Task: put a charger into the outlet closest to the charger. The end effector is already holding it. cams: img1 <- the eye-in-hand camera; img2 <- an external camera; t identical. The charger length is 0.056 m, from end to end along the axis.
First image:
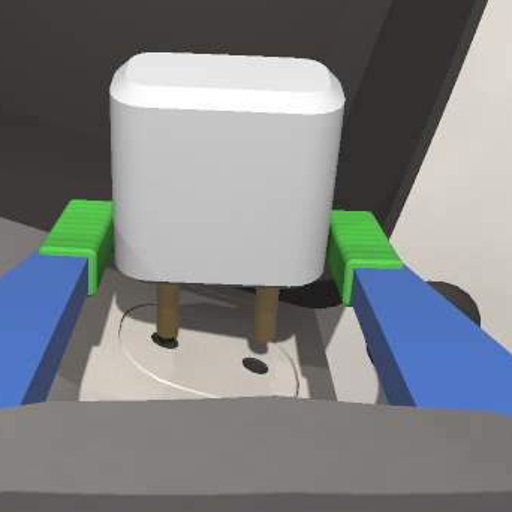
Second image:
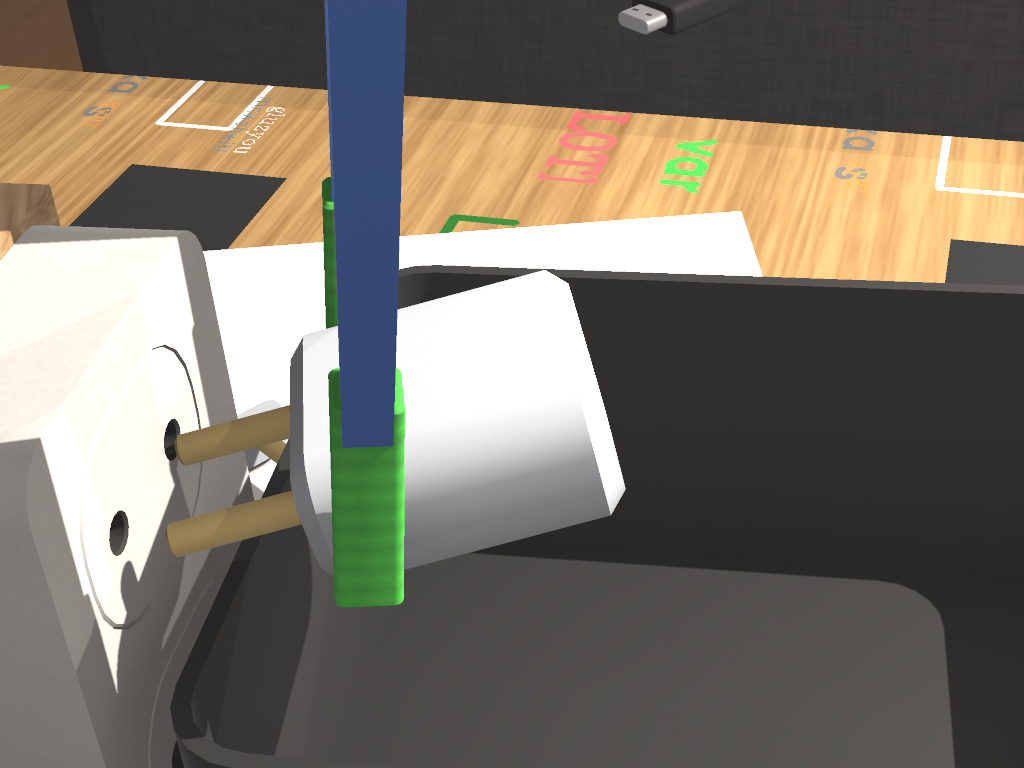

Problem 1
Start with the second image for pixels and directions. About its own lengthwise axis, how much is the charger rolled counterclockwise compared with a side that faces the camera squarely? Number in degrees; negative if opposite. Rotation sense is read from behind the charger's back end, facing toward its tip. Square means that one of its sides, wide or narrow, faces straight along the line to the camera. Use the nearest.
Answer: 35.0
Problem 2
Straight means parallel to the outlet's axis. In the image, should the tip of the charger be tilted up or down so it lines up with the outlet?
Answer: up
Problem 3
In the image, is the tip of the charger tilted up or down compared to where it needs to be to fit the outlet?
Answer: down
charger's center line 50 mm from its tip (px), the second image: (548, 394)
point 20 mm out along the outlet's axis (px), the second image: (295, 494)
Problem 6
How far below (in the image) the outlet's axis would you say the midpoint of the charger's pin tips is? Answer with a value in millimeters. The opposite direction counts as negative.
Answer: 1.0
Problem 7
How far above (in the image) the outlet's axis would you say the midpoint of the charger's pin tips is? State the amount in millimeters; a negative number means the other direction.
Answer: -1.0
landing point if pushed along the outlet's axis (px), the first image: (209, 349)
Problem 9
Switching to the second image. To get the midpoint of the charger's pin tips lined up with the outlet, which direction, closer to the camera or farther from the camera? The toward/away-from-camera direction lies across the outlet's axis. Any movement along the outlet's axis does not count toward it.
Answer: closer
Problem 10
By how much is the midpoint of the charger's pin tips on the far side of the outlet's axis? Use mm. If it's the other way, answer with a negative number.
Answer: 1.1
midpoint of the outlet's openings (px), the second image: (146, 484)
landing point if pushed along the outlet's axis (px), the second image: (149, 492)
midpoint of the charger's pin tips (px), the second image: (174, 494)
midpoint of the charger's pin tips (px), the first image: (215, 335)
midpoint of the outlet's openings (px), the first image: (210, 353)
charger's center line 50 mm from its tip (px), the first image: (226, 106)
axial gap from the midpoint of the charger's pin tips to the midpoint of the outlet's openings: 3.5 mm
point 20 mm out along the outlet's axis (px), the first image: (244, 268)
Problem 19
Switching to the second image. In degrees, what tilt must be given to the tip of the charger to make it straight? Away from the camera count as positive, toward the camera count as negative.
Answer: +6.4°
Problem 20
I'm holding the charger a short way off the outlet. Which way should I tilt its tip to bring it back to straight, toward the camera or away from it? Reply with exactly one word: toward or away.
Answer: away
